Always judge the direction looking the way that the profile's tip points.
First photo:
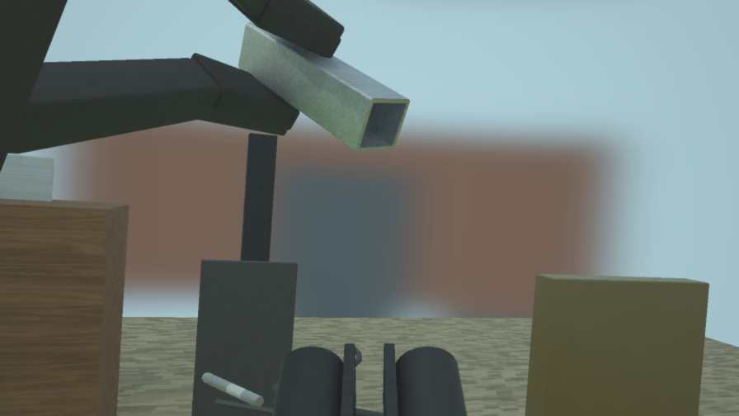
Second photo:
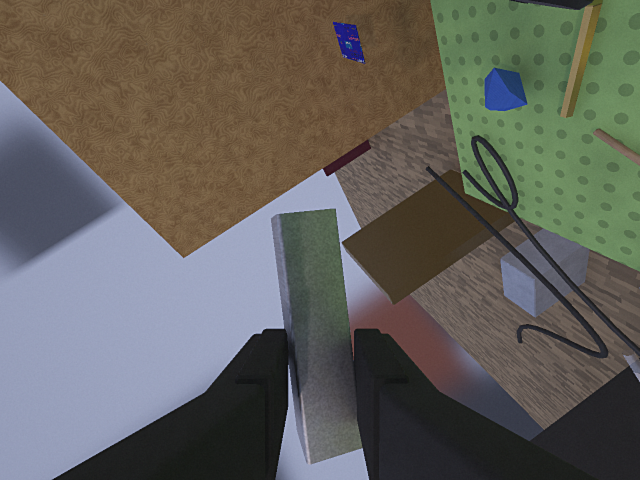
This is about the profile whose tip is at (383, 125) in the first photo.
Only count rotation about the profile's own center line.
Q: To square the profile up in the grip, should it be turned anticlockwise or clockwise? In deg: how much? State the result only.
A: anticlockwise, 14°
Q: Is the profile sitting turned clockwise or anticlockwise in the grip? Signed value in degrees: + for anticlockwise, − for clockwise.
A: -14
